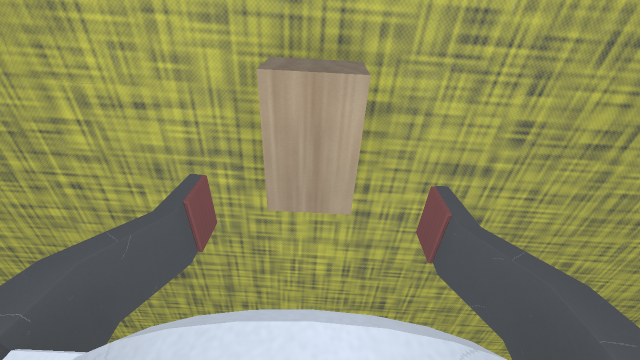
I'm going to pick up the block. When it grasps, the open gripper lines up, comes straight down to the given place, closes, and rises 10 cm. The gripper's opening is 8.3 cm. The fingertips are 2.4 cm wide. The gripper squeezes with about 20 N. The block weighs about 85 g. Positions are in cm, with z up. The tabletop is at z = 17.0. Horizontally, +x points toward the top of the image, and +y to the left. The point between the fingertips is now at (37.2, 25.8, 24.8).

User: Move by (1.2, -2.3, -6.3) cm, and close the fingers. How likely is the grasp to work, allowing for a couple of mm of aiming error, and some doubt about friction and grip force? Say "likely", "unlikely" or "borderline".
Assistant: unlikely

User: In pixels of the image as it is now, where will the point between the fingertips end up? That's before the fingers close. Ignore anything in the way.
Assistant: (361, 119)

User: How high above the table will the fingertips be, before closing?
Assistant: 1.4 cm
